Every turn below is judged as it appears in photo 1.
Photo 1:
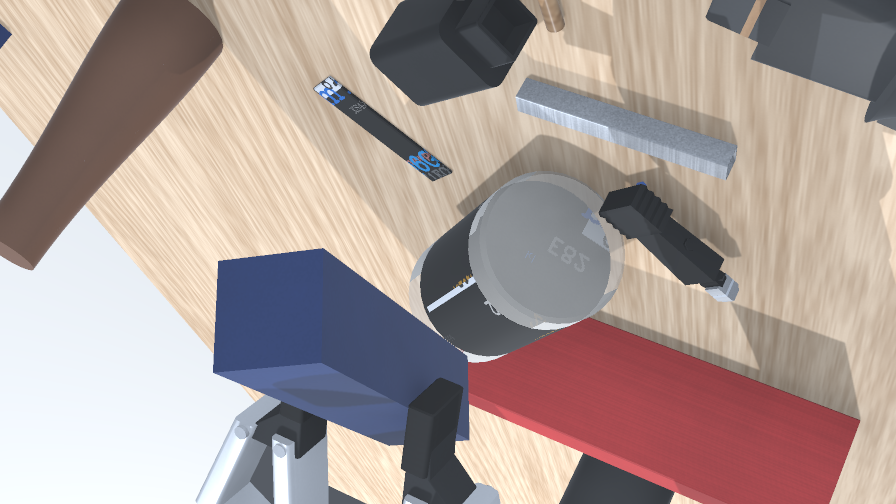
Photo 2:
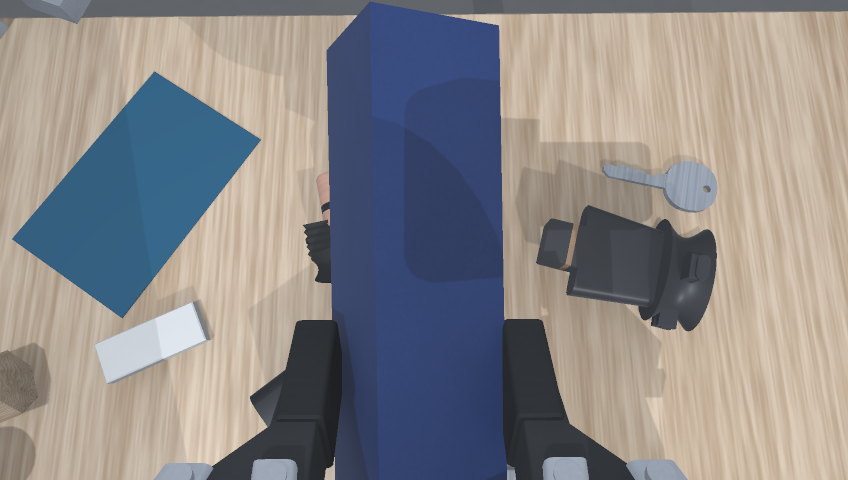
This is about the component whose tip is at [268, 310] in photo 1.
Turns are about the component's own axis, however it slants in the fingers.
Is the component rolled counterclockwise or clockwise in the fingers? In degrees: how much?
counterclockwise, 25.7°
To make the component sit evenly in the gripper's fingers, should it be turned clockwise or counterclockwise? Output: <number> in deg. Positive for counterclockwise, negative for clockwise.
-25.7
